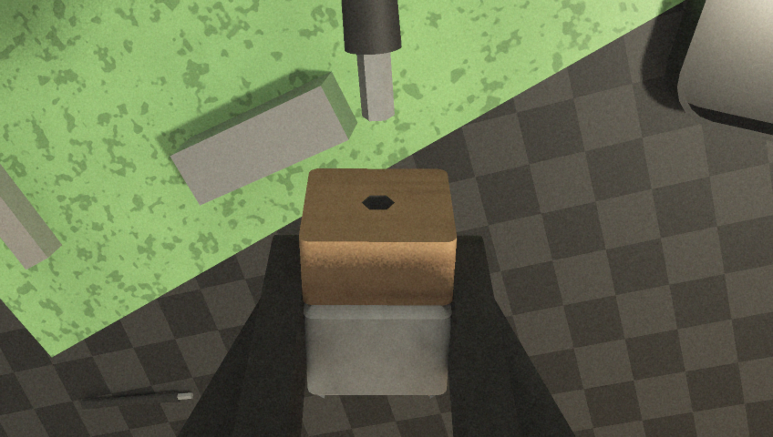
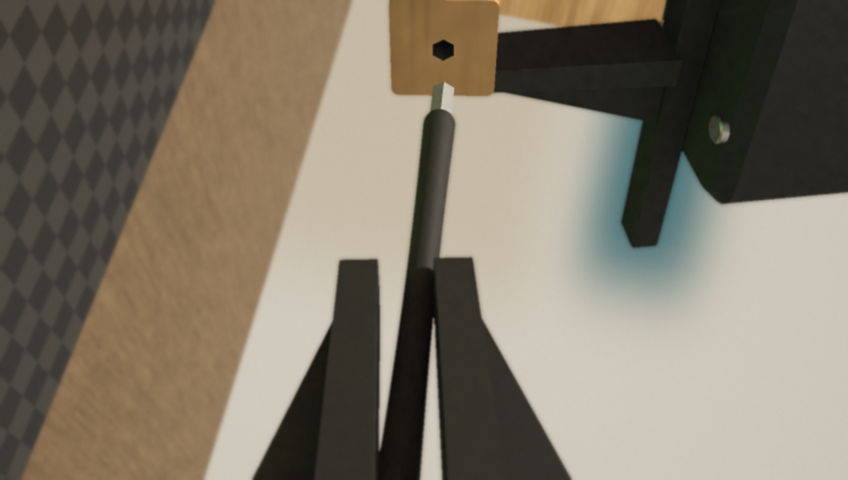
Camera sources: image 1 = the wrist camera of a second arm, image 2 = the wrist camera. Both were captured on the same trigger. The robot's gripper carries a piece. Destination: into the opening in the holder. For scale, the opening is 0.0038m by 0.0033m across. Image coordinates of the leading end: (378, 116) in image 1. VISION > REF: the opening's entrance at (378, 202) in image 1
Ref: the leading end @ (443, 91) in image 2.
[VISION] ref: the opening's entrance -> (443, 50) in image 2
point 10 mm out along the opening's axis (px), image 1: (378, 122)
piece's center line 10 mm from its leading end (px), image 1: (371, 23)
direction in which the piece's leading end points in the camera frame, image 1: [0.07, 0.88, 0.47]
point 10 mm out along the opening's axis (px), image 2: (442, 87)
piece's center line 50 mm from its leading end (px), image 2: (408, 390)
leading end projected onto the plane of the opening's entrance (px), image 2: (443, 50)
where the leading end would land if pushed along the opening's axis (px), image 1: (377, 203)

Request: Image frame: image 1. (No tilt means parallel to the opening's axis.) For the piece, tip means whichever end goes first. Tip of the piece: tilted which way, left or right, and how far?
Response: 4° to the right

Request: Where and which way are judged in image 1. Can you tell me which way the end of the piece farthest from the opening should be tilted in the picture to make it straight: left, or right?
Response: Right

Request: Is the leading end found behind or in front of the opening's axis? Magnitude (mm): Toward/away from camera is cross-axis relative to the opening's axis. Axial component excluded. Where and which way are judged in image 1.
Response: in front, 0.1 mm

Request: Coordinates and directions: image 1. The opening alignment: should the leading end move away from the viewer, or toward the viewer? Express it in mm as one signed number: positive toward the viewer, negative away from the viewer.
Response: -0.1

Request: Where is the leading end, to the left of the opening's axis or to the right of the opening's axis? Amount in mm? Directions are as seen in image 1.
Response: 0.0 mm

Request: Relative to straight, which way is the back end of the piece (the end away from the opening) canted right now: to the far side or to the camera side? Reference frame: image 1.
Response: Far side

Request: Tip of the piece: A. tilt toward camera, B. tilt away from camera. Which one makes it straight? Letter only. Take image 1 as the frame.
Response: B

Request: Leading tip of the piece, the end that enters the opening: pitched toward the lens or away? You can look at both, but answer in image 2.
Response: Toward the lens
